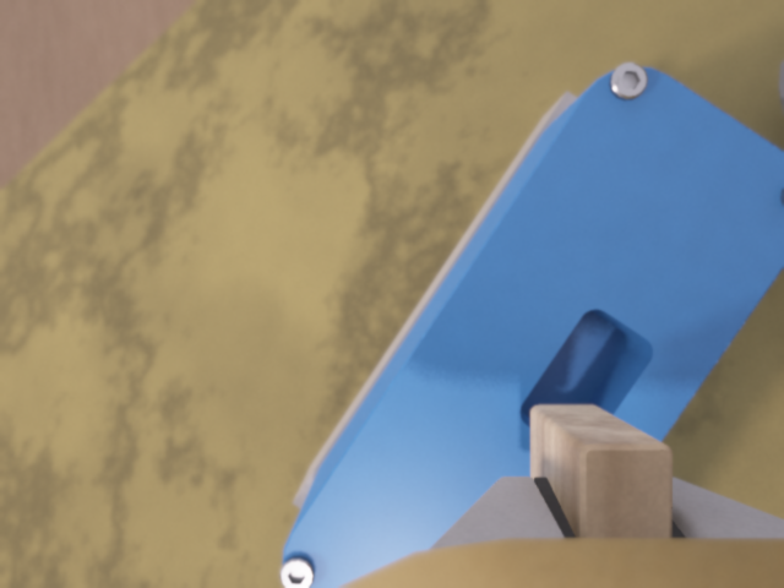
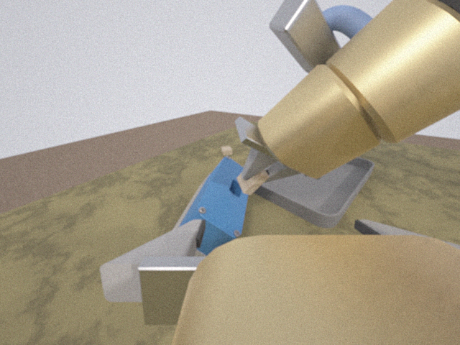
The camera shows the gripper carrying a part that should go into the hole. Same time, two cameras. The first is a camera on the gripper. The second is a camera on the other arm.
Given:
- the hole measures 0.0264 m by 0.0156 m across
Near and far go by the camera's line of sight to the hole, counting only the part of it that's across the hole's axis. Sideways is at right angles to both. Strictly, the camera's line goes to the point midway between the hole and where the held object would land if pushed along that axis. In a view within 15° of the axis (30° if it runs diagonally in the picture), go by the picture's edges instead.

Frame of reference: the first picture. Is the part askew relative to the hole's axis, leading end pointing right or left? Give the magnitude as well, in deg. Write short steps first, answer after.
Leading end at (564, 471)
20 mm back along its center line: (602, 509)
If it were straight, that would be at (595, 515)
The difference has a component of 7.1 px right
At about 7.21 px/mm, that's 7.1 / 7.21 = 1.0 mm
Its rear end leans asin(1.0 / 20) = 3° that way, so its leading end points left
So: 3 deg left
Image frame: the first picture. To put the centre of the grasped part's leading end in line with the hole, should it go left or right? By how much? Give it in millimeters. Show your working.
Leading end at (564, 471), hole at (586, 382)
Gap along the axis ≈ 16.5 mm
Pushed straight in, it lands at (545, 444)
Its miss has a component of 39.9 px left
Scale that way ≈ 5.25 px/mm
Offset = 39.9 / 5.25 = 7.6 mm
So: 7.6 mm right
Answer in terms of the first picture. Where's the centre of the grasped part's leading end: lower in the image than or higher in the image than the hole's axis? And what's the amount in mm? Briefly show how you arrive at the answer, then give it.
Leading end at (564, 471), hole at (586, 382)
Gap along the axis ≈ 16.5 mm
Pushed straight in, it lands at (545, 444)
Its miss has a component of 62.5 px toward the bottom of the picture
Scale that way ≈ 5.16 px/mm
Offset = 62.5 / 5.16 = 12.1 mm
So: 12.1 mm lower
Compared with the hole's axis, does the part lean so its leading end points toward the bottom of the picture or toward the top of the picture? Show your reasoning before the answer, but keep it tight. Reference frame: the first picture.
Leading end at (564, 471)
20 mm back along its center line: (602, 509)
If it were straight, that would be at (595, 515)
The difference has a component of 5.7 px toward the top of the picture
At about 7.02 px/mm, that's 5.7 / 7.02 = 0.8 mm
Its rear end leans asin(0.8 / 20) = 2° that way, so its leading end points toward the bottom of the picture
So: Down
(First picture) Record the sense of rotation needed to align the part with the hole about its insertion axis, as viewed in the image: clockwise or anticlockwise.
clockwise
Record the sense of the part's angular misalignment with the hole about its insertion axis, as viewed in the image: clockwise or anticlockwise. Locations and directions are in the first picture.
anticlockwise
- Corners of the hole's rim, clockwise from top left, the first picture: (591, 302), (659, 347), (581, 461), (513, 416)
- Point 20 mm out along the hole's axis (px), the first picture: (617, 404)
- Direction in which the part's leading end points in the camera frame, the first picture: [-0.02, -0.01, 1.00]
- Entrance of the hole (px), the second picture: (236, 188)
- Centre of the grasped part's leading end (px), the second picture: (243, 186)
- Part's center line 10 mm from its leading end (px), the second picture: (249, 180)
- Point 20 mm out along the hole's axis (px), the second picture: (246, 177)
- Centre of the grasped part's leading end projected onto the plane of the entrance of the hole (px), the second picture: (234, 195)
